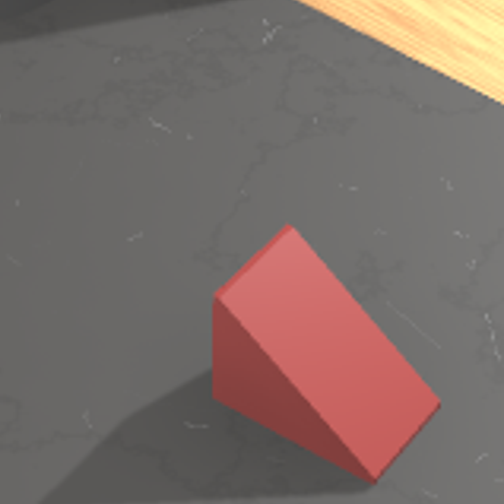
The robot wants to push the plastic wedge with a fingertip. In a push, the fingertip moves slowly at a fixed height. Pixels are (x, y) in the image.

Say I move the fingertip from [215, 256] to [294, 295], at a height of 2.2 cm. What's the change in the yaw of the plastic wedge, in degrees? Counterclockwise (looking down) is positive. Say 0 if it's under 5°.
-19
